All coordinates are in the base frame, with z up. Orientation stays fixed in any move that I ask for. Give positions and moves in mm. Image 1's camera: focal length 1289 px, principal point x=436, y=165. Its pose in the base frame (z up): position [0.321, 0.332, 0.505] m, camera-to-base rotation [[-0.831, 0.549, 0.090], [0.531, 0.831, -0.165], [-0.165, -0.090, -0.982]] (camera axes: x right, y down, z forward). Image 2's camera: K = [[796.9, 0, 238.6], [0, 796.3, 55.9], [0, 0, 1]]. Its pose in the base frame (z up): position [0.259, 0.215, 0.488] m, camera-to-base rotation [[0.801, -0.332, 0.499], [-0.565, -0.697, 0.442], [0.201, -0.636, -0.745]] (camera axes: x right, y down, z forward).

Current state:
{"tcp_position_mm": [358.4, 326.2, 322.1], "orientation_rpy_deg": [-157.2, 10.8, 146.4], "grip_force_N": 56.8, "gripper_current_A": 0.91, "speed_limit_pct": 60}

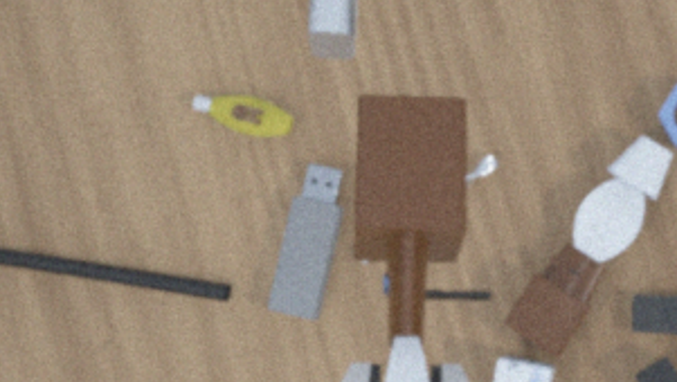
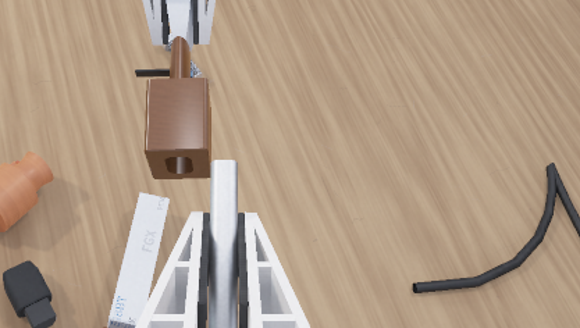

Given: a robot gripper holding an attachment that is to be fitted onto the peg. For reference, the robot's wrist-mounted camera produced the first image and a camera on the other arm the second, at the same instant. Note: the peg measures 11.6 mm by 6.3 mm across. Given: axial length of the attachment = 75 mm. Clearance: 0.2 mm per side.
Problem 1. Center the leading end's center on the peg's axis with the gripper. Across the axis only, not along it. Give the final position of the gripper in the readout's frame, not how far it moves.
[364.5, 319.5, 336.5]
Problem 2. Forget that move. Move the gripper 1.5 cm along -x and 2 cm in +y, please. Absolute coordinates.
[343.4, 346.2, 322.1]
